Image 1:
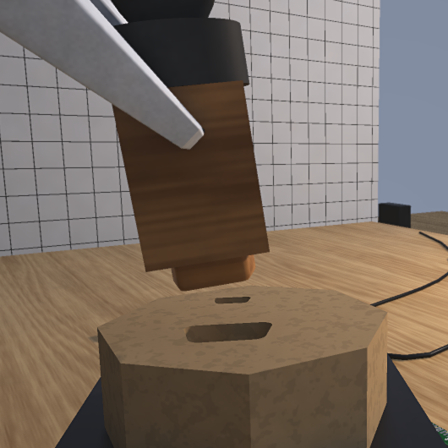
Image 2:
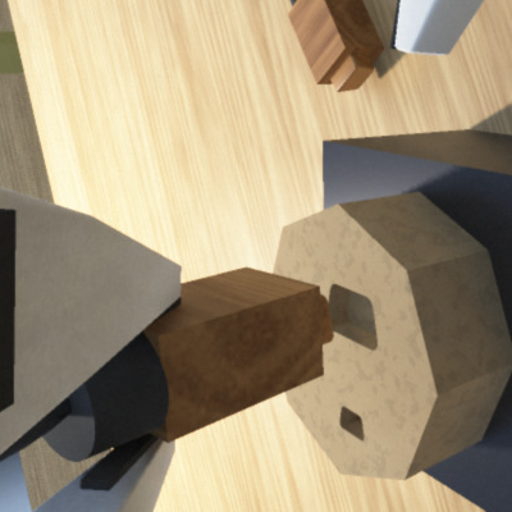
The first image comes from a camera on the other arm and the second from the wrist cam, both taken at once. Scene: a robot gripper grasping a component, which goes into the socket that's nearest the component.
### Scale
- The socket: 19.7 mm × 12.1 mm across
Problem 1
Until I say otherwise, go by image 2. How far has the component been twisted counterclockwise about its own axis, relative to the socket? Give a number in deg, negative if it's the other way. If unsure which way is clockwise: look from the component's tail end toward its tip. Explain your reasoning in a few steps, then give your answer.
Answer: Across its tip, its midline runs from (305, 289) to (307, 332)
Matched to the socket, that would run from (306, 290) to (306, 332)
So it's rolled about 2° counterclockwise
=> 2
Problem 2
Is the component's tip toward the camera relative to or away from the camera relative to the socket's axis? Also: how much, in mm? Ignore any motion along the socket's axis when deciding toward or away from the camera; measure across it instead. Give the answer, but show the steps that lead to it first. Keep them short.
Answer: Image 2: tip at (306, 311), socket at (350, 315)
Image 1: tip at (215, 280), socket at (228, 332)
Let g be the gap along the axis, d the offset away from image 2's camera, and s the offset downward in image 2
s ≈ -3.5 mm
In image 2 it looks 8.7 mm out along the axis: 0.84 g + 0.55 d + 0.01 s = 8.7
In image 1 it looks -2.2 mm across the axis (right is positive): 0.93 d - 0.37 s = -2.2
Solving: g = 12.9 mm, d = -3.8 mm
=> 3.8 mm toward
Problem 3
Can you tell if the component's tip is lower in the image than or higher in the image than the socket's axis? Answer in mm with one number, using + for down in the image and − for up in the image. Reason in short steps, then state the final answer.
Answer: Tip at (306, 311), socket at (350, 315)
Gap along the axis ≈ 12.9 mm
Pushed straight in, it lands at (356, 297)
Its miss has a component of 15.4 px up in the image
Scale that way ≈ 4.42 px/mm
Offset = 15.4 / 4.42 = 3.5 mm
=> -3.5
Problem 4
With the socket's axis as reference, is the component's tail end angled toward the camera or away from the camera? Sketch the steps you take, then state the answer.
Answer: If it were straight, the component would be seen about 60° from end-on
It's seen about 53° from end-on
Its tail end leans 60 - 53 = 7° toward the camera, so its tip points away from the camera
=> toward
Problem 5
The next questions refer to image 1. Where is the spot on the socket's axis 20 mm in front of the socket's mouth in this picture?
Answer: (224, 243)
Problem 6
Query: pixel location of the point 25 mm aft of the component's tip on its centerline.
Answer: (194, 162)
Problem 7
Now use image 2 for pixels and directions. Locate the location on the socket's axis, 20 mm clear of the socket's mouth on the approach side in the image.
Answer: (272, 337)
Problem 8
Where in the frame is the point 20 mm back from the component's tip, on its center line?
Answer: (224, 338)
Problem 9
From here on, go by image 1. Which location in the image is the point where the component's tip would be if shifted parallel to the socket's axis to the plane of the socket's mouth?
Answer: (217, 339)
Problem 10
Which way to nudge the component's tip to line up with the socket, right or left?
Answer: right
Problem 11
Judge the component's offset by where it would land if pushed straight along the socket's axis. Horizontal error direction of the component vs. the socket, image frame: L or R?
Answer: L
